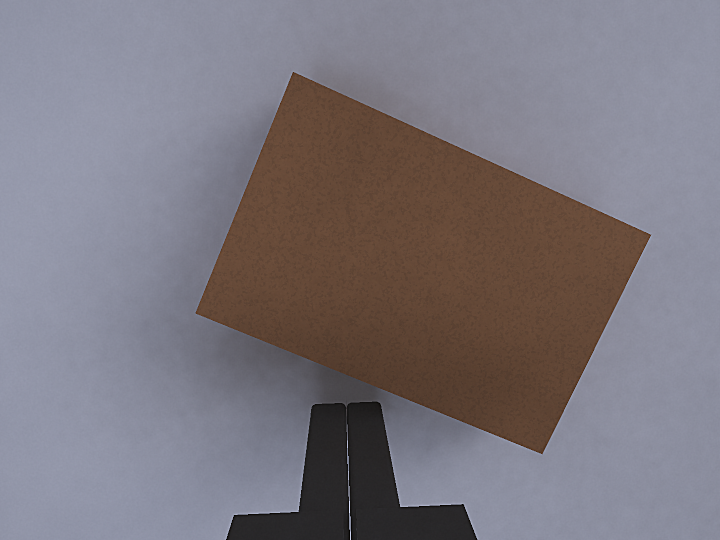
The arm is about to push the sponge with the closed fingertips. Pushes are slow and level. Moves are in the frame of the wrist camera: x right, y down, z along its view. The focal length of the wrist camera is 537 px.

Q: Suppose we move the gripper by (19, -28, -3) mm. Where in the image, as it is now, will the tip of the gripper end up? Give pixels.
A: (417, 330)

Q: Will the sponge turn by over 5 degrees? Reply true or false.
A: true

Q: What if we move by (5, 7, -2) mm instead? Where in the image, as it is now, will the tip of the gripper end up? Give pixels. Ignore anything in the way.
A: (363, 458)

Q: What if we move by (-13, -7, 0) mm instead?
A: (299, 406)
